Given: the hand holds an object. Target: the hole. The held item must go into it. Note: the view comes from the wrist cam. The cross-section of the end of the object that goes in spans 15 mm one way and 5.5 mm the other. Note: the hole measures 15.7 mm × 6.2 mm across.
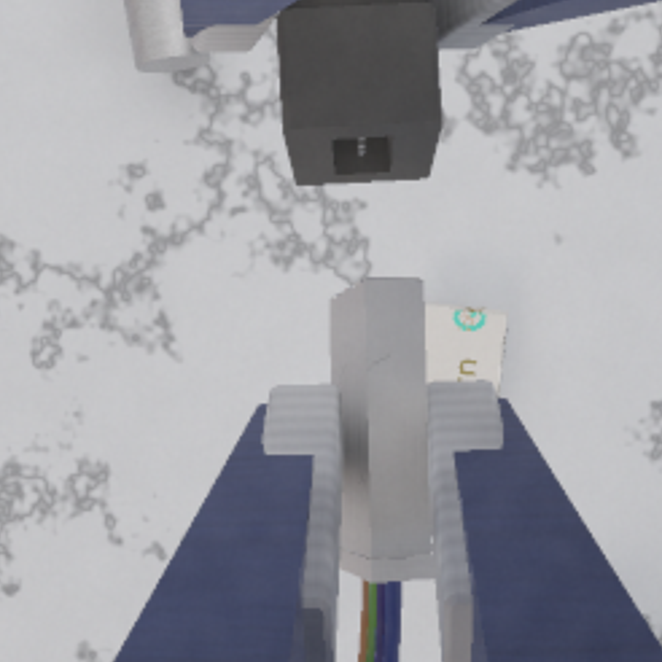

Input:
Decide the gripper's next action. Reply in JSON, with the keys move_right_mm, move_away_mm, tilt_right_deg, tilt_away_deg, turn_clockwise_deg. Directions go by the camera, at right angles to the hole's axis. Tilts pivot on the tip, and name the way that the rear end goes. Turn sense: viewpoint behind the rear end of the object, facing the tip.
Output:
{"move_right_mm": -0.3, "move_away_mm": 11.7, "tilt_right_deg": 2, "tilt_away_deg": 0, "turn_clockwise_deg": -14}
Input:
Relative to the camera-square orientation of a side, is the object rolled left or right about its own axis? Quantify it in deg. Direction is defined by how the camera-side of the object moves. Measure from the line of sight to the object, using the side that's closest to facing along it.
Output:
Right, 14°
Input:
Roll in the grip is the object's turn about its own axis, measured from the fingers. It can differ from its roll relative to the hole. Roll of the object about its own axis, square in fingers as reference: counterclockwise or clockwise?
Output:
Clockwise
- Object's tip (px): (373, 287)
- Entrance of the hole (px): (362, 156)
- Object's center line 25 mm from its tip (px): (380, 551)
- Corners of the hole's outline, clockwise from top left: (331, 139), (394, 136), (390, 172), (335, 175)
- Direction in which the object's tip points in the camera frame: [-0.03, -1.00, 0.07]
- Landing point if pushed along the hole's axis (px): (363, 127)
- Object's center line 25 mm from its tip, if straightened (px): (390, 551)
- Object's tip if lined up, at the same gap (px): (372, 302)
